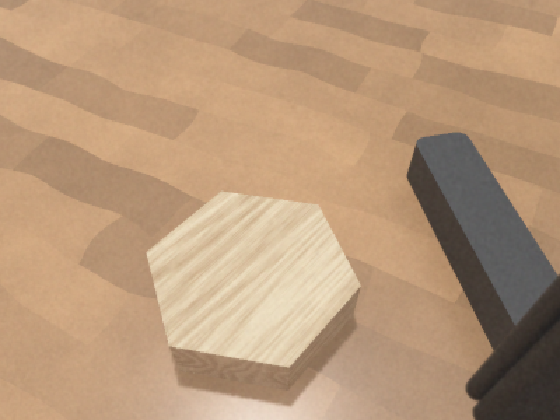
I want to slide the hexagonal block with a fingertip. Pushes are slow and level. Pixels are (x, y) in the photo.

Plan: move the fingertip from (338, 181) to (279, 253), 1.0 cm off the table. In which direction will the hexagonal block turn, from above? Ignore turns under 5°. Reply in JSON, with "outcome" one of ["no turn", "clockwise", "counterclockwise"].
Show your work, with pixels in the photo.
In the photo, it goes mostly down.
The center of mass is at (252, 283).
The push's line passes through the center of mass.
Pushing down, through the center of mass, slides it with almost no turn.
Answer: {"outcome": "no turn"}
